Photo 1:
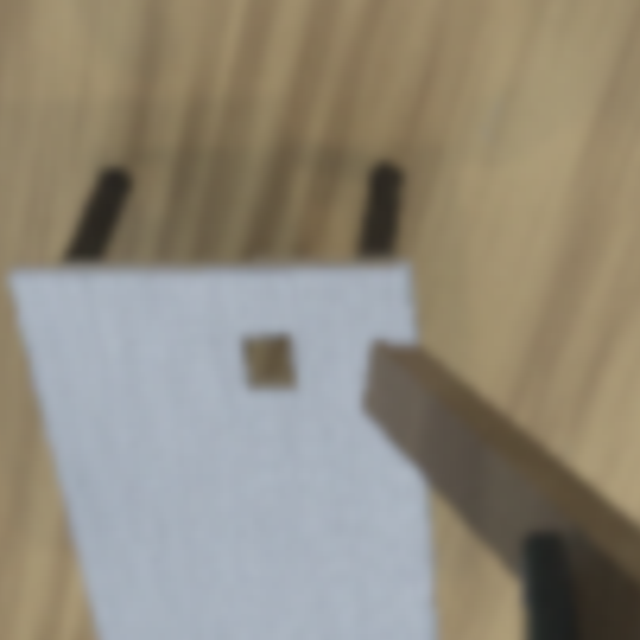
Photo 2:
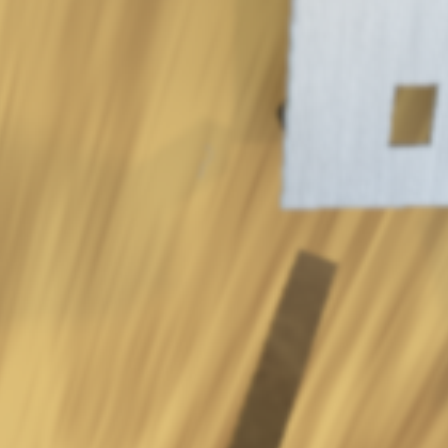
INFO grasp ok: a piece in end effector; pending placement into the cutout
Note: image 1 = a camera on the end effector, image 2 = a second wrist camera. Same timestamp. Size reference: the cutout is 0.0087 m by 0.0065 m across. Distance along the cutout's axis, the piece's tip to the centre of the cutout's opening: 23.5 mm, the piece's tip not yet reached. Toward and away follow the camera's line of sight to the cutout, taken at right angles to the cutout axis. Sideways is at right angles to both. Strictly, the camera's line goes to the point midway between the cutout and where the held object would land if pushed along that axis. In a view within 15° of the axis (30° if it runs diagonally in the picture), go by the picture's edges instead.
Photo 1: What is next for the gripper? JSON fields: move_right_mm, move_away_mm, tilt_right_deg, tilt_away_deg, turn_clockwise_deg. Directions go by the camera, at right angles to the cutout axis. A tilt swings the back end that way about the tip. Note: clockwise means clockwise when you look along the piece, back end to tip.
{"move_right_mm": -14.1, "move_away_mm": 18.0, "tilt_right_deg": -15, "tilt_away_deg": 24, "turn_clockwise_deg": -15}
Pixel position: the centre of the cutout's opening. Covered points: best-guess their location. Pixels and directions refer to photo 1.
(269,364)
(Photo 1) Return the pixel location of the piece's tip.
(390,377)
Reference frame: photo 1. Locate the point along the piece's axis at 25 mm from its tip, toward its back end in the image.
(457,440)
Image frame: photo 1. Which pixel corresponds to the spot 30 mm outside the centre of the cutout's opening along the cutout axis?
(235,519)
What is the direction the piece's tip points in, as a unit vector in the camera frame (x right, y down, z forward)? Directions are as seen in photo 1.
[-0.34, -0.27, 0.90]
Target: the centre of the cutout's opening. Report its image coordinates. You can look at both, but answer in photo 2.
(413,116)
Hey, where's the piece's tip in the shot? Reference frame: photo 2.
(309,276)
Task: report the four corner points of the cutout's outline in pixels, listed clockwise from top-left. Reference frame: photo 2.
(395,85), (439,85), (430,146), (388,147)
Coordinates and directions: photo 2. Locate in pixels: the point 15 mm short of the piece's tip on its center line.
(283,354)
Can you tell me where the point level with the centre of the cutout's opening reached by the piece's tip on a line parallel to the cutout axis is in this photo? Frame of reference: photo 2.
(287,215)
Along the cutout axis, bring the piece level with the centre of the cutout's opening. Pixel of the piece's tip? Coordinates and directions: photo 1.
(402,263)
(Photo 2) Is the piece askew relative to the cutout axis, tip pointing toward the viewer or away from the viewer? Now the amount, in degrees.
6° toward
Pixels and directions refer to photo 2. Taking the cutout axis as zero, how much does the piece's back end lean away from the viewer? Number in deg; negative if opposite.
6
